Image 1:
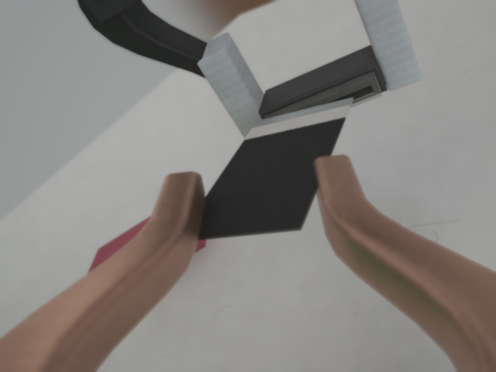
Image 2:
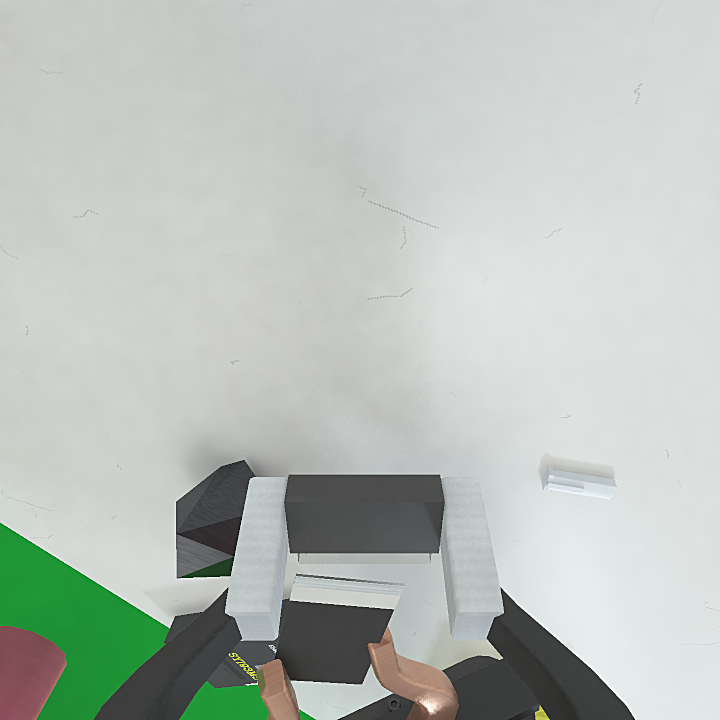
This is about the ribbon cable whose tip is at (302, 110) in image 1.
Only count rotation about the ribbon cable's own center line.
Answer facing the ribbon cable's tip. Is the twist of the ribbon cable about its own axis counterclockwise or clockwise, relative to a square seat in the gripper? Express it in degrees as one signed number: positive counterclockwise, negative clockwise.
-17.7

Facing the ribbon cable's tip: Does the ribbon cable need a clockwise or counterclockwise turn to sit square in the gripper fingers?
counterclockwise

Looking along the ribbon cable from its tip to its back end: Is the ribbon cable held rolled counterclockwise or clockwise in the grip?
clockwise

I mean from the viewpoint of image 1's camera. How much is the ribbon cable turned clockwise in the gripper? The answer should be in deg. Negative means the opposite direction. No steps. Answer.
-17.7
